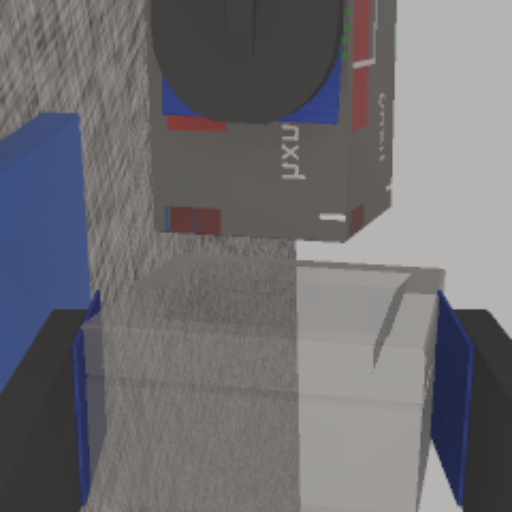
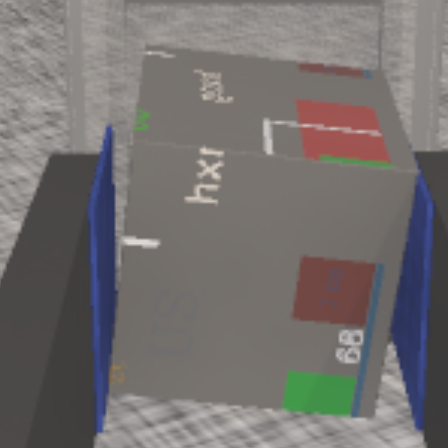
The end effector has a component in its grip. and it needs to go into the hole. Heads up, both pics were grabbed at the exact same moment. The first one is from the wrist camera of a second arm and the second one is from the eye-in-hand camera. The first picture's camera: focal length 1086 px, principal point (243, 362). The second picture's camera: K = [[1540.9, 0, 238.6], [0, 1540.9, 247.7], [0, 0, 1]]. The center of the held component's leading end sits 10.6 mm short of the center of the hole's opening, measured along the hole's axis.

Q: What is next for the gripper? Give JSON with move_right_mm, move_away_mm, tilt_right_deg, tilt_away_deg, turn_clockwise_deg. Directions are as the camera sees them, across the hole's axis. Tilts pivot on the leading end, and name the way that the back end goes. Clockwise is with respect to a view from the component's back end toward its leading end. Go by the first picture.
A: {"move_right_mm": 0.6, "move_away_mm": -0.8, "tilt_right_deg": 1, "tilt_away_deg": 0, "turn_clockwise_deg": -7}
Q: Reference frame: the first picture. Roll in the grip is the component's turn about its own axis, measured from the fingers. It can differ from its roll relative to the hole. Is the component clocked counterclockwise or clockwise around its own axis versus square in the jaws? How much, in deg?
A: Clockwise, 6.9 deg
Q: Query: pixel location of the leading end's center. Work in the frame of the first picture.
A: (278, 218)
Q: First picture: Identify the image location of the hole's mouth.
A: (281, 293)
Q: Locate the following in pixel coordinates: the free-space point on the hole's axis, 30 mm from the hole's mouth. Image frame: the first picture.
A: (285, 76)
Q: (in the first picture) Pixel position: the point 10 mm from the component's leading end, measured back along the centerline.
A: (278, 147)
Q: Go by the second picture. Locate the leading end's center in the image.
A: (250, 169)
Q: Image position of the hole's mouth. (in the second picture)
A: (253, 133)
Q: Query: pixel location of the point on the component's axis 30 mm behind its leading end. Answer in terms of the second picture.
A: (258, 282)
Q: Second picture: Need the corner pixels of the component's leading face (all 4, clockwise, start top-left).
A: (145, 43), (383, 70), (347, 286), (122, 262)
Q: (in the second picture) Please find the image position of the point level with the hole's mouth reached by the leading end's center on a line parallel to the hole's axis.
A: (248, 139)
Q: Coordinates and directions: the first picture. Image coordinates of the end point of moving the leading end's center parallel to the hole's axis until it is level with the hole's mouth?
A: (277, 291)
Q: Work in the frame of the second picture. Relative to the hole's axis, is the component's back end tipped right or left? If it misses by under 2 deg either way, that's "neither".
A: neither
